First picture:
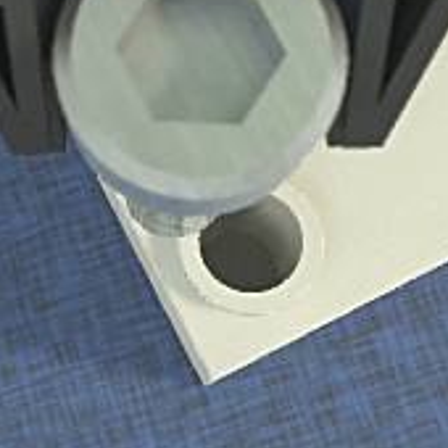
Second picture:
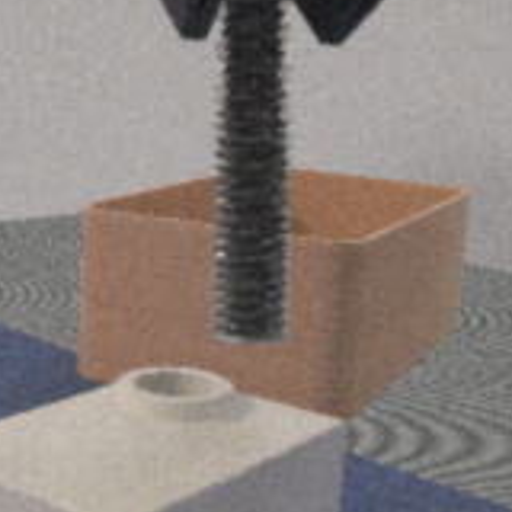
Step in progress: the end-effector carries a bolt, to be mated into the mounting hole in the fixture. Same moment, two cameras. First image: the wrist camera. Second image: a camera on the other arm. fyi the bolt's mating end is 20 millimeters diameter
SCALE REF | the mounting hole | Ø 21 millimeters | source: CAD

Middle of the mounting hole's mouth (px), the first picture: [250, 240]
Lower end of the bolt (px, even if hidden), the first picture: [173, 188]
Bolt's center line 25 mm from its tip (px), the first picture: [177, 167]
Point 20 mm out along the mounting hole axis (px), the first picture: [257, 225]
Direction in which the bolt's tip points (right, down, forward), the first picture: [0.06, 0.19, 0.98]
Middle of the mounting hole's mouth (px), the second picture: [175, 383]
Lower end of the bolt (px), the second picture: [249, 336]
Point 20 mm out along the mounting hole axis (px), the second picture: [180, 305]
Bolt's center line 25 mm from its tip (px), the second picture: [251, 236]
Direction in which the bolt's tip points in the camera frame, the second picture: [0.00, 0.99, 0.17]
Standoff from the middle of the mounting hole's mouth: 13 mm
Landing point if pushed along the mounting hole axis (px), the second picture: [245, 388]
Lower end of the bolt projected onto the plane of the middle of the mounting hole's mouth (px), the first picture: [173, 200]
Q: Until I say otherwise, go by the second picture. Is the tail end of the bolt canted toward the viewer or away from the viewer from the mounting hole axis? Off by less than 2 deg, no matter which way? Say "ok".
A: ok
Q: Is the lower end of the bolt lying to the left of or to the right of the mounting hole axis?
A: Right
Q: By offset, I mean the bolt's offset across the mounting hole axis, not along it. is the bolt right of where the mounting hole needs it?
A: yes
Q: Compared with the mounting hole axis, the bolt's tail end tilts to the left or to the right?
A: Left
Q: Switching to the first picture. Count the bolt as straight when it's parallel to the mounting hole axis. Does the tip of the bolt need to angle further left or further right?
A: Further right
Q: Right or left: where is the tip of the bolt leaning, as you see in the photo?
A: left
